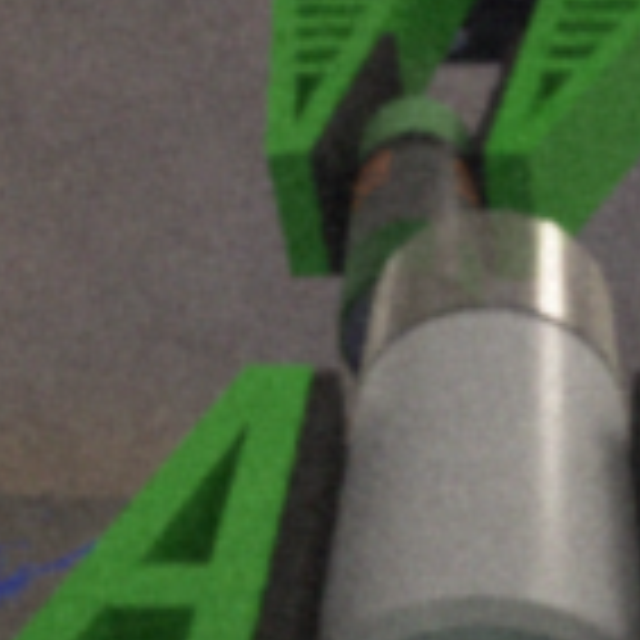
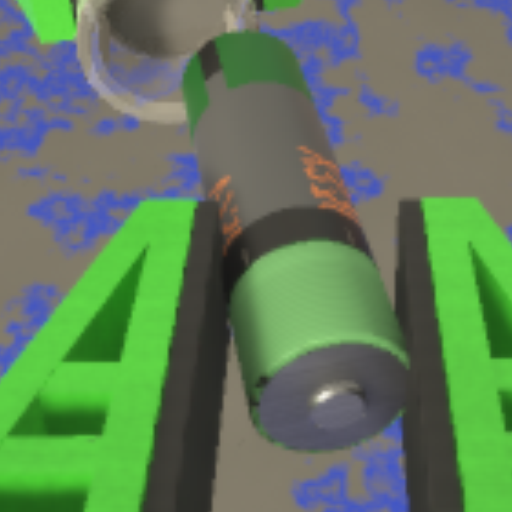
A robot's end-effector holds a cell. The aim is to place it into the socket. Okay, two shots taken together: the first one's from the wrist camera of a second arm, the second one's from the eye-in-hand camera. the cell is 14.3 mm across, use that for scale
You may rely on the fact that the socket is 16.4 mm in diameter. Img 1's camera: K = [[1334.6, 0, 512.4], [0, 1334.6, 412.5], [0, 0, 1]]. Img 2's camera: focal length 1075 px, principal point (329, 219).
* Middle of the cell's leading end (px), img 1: (412, 337)
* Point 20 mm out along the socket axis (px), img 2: (177, 133)
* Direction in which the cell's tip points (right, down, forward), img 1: [0.05, 0.52, -0.85]

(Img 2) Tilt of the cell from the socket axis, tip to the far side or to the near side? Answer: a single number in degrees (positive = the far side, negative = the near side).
-4
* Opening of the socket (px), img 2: (169, 45)
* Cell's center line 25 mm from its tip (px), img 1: (415, 231)

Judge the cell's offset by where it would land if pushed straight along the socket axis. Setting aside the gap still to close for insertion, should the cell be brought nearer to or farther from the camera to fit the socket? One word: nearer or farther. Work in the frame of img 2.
nearer

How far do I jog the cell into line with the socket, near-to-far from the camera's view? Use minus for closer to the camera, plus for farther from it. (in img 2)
-4.3 mm
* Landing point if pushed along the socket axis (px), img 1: (410, 356)
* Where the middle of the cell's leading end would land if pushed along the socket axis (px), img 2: (239, 69)
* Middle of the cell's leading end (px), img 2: (242, 82)
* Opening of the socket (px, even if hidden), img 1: (492, 315)

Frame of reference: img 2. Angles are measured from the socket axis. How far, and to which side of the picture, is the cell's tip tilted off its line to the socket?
3° to the left

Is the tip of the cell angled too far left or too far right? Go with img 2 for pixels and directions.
Too far left
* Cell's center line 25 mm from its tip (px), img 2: (280, 213)
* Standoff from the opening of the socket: 3.3 mm
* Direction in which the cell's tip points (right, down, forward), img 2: [-0.22, -0.62, 0.75]

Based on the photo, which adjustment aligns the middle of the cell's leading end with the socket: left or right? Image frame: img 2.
Left
